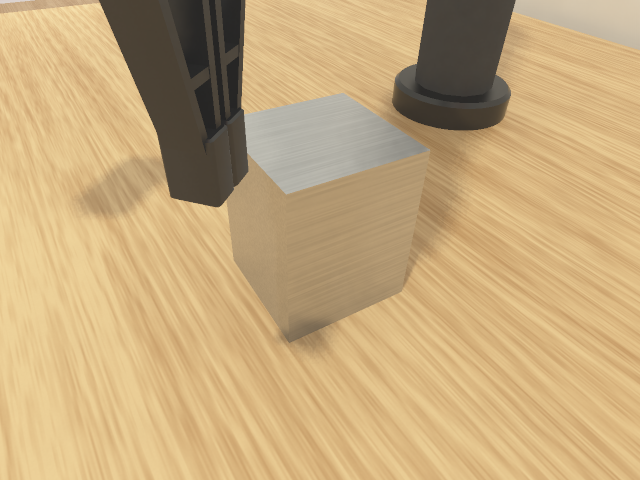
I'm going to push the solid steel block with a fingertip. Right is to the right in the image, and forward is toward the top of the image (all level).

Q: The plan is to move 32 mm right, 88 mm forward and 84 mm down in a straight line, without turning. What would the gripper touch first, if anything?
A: The solid steel block
